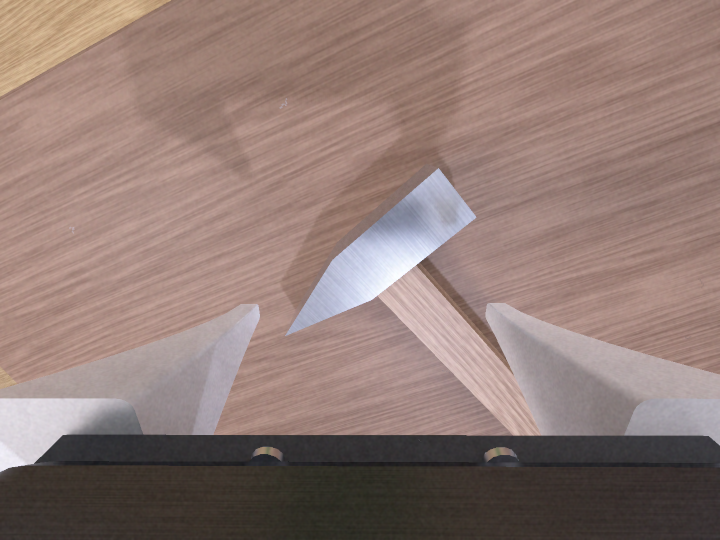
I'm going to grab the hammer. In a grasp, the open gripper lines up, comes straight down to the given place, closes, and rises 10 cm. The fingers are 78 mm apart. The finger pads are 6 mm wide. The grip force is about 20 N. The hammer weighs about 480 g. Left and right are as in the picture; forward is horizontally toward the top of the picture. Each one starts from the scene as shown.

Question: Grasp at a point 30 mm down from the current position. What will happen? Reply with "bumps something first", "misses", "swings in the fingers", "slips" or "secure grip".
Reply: misses

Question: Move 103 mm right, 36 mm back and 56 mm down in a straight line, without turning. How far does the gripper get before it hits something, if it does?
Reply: About 94 mm

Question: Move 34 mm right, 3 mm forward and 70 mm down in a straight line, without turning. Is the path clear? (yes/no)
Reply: no
